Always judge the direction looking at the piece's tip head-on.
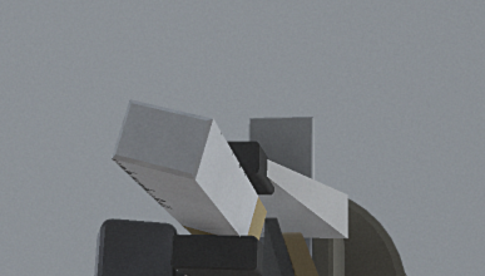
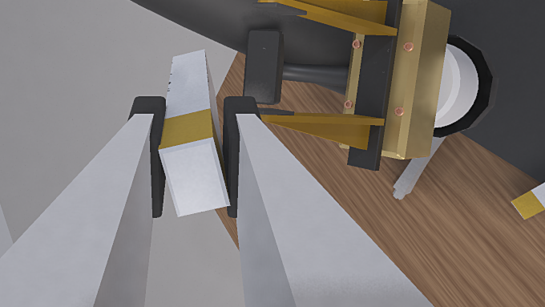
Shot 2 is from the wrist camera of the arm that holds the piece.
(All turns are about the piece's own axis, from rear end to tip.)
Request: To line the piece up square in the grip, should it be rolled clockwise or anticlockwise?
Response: Anticlockwise
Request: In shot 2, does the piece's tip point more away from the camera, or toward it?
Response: Away
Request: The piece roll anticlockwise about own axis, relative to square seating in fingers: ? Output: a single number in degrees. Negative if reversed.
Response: -14
